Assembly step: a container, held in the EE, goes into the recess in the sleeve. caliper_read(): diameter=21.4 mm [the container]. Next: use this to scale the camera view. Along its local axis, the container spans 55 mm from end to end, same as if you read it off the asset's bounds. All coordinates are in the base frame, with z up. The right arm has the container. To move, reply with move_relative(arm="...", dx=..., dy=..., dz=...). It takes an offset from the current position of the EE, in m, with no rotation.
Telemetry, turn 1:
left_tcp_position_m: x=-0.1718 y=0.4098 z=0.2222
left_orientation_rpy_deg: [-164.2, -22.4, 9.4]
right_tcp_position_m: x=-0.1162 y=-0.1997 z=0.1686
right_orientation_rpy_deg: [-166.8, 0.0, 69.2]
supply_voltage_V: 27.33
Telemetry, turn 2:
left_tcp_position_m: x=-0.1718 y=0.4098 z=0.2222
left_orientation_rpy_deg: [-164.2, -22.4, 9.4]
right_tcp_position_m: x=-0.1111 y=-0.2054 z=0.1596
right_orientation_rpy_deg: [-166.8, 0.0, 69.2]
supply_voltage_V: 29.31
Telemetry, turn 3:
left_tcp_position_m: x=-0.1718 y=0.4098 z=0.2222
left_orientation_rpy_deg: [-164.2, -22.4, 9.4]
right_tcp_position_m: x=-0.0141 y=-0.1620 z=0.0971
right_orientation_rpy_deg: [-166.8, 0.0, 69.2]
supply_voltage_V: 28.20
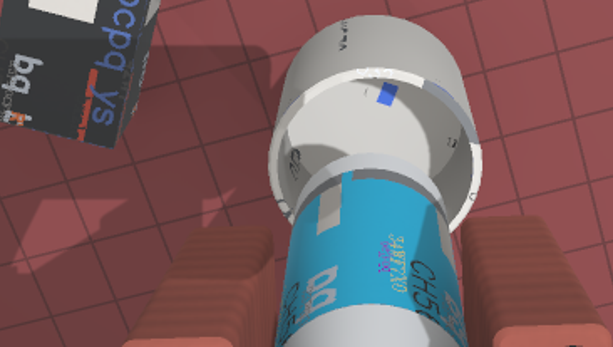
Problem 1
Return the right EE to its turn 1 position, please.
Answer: move_relative(arm="right", dx=-0.1021, dy=-0.0377, dz=0.0715)
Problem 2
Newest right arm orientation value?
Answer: [-166.8, 0.0, 69.2]
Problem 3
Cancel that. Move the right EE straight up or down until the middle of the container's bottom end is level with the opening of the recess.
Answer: move_relative(arm="right", dx=0.0000, dy=0.0000, dz=-0.0114)
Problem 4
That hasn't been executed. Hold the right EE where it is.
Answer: move_relative(arm="right", dx=0.0000, dy=0.0000, dz=0.0000)
